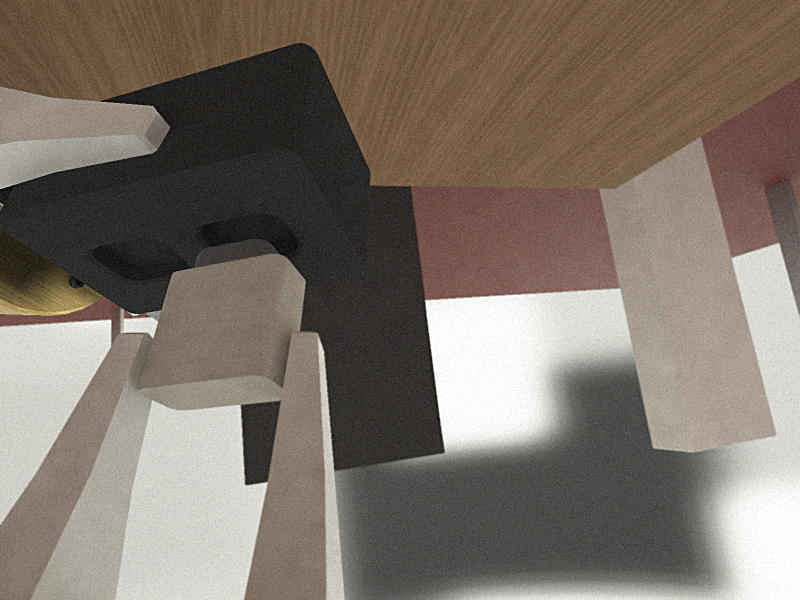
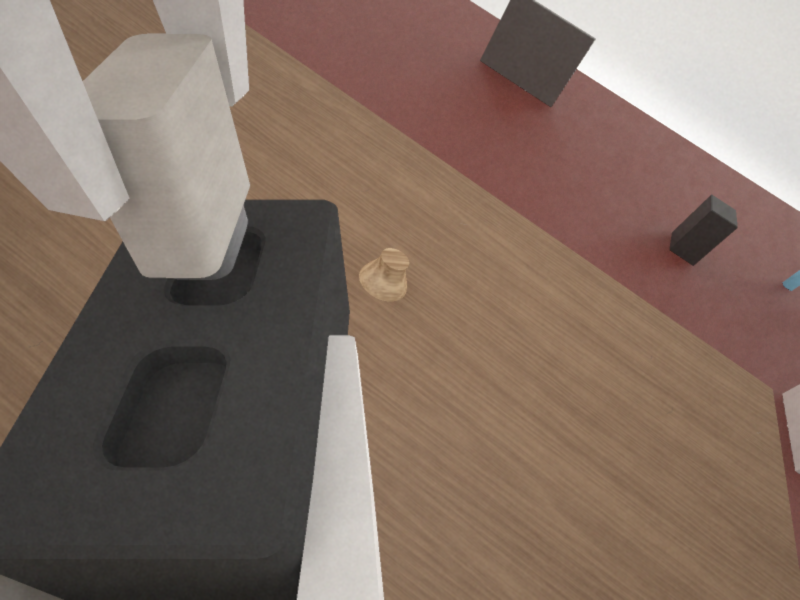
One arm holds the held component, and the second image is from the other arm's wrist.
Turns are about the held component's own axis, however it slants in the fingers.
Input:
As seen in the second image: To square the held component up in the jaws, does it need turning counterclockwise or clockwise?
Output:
Clockwise
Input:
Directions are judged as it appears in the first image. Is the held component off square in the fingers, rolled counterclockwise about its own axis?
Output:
Yes
